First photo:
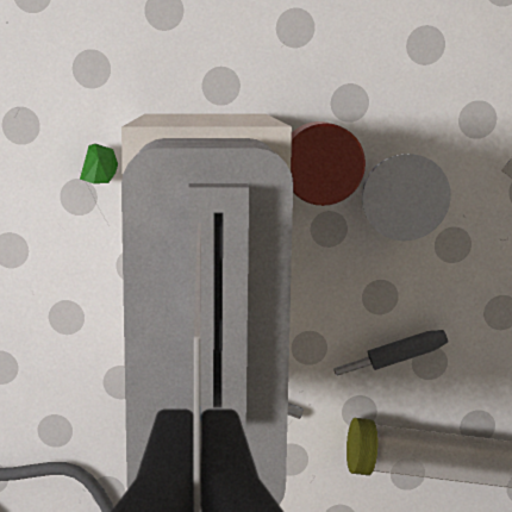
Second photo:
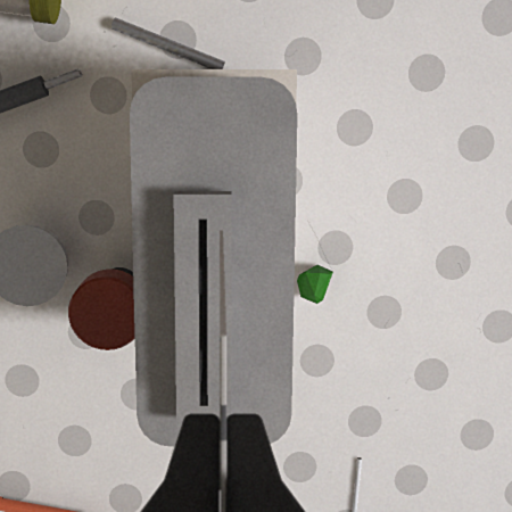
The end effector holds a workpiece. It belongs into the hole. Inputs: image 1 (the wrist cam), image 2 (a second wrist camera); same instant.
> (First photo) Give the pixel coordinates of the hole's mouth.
[218, 312]
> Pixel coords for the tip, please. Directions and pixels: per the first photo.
[199, 325]
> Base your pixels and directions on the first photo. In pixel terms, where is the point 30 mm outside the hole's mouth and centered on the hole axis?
[220, 351]
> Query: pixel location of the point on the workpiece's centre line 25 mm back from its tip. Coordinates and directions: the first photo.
[198, 361]
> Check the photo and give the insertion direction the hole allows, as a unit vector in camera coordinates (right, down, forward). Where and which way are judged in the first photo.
[0.01, -0.19, 0.98]
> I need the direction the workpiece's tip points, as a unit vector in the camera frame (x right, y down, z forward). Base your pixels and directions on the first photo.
[0.01, -0.19, 0.98]
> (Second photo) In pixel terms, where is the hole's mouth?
[203, 314]
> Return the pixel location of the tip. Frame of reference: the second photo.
[221, 328]
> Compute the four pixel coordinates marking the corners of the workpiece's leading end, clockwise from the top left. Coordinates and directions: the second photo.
[219, 235], [223, 235], [223, 417], [219, 417]
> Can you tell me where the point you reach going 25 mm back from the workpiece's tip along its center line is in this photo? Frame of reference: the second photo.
[221, 361]
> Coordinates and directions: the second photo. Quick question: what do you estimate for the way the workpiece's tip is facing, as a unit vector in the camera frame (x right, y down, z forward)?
[-0.01, -0.19, 0.98]
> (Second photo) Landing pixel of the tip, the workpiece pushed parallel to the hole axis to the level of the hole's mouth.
[221, 315]
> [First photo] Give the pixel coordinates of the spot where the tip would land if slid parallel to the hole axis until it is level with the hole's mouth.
[199, 311]
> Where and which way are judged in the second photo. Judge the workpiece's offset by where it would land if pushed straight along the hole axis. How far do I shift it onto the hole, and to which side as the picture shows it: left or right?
5 mm to the left
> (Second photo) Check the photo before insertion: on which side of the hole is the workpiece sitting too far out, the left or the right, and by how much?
The right, 5 mm
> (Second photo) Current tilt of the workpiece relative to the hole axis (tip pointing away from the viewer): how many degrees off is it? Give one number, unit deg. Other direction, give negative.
0
